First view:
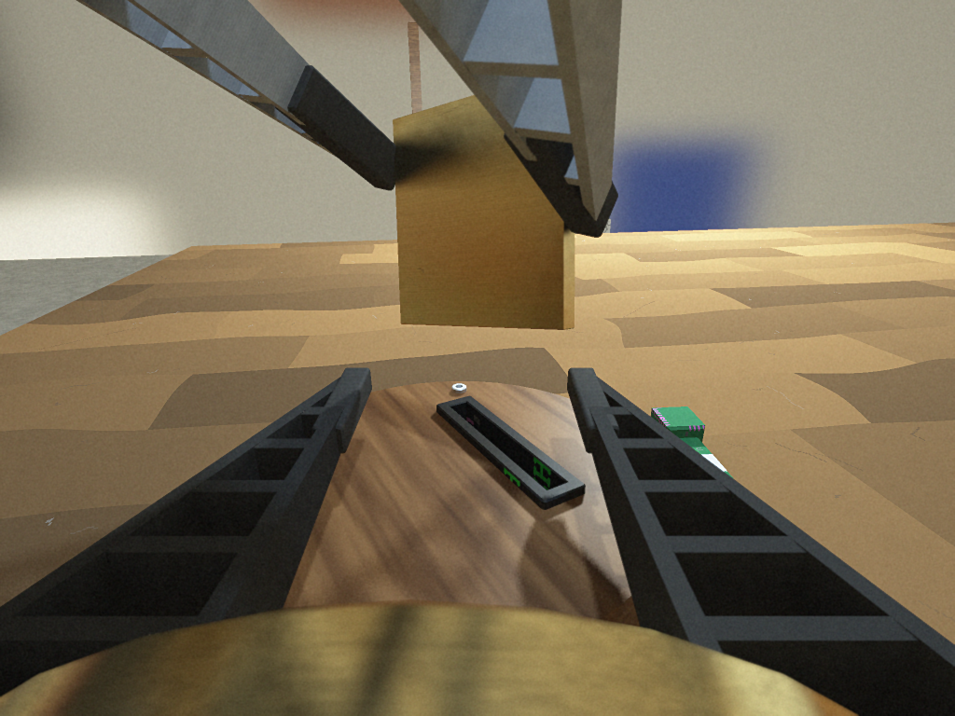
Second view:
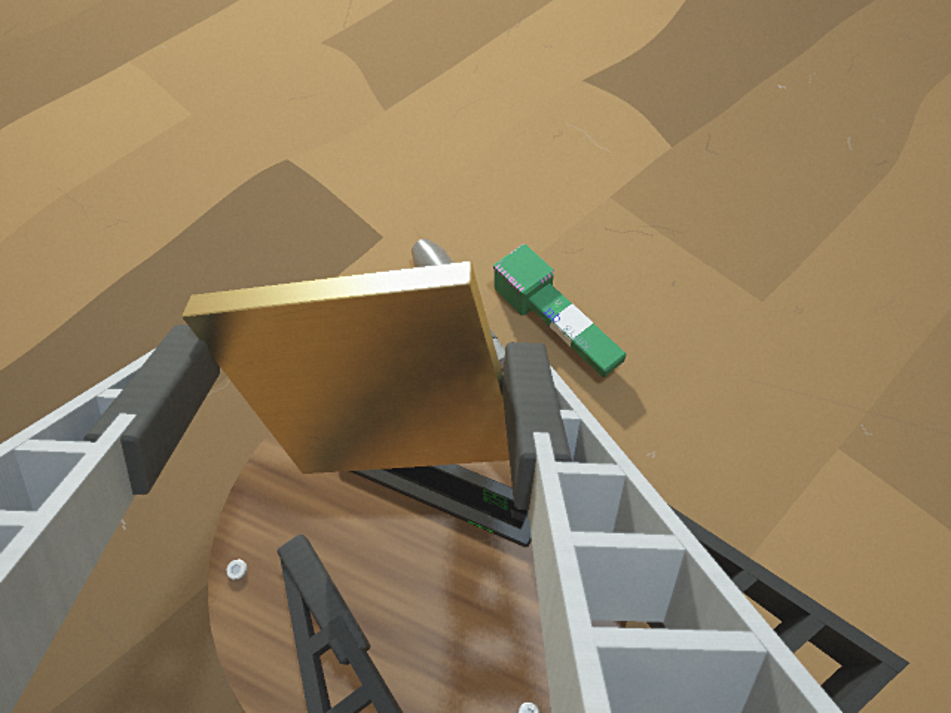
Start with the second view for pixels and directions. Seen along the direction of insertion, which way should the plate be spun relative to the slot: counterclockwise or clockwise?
It should be spun clockwise.
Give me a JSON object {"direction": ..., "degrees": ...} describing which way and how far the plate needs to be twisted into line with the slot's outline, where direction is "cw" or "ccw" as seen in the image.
{"direction": "cw", "degrees": 23}
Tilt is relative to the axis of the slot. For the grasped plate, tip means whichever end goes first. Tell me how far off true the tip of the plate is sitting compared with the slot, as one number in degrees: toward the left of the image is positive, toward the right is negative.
-4°
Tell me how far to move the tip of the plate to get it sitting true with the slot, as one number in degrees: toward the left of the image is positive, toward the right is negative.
4°
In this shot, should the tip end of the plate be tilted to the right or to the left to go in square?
It should be tilted to the left.
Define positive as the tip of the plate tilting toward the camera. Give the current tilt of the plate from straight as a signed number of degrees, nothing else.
14
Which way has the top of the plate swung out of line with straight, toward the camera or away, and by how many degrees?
Away from the camera, 14°
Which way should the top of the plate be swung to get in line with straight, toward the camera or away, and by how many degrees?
Toward the camera, 14°
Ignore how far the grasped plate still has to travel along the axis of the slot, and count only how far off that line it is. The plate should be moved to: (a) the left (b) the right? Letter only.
b
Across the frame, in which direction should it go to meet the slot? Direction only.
right
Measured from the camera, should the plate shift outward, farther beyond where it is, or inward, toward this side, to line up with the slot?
Outward
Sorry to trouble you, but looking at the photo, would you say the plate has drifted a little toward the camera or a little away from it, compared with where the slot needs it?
toward
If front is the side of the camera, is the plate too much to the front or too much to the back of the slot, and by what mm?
Too much to the front, 4.3 mm.
